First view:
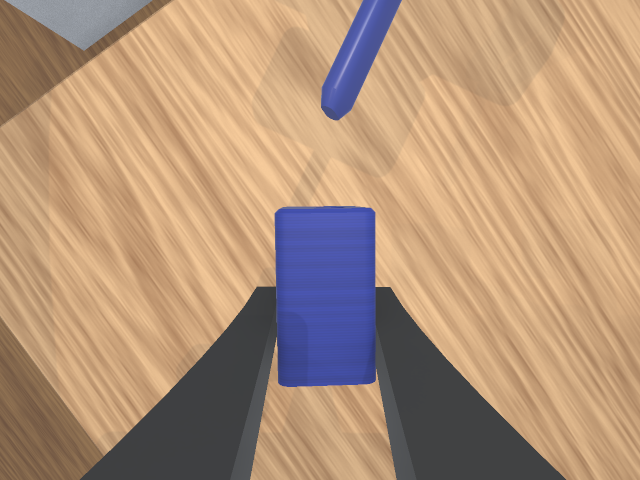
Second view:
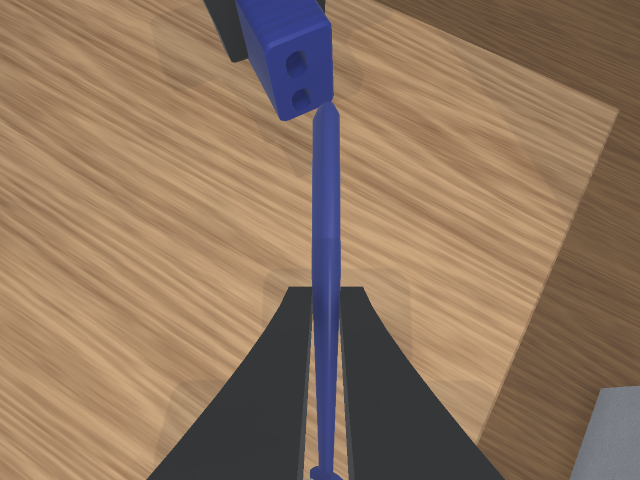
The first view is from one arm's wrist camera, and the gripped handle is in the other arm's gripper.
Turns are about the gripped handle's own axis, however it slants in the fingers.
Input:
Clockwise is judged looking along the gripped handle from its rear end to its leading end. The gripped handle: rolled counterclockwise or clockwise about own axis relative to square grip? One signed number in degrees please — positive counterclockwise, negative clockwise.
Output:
-30
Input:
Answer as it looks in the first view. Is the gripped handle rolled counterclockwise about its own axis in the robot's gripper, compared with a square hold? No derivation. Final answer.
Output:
yes
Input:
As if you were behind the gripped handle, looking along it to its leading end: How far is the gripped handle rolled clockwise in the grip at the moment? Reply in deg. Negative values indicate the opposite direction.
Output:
+30
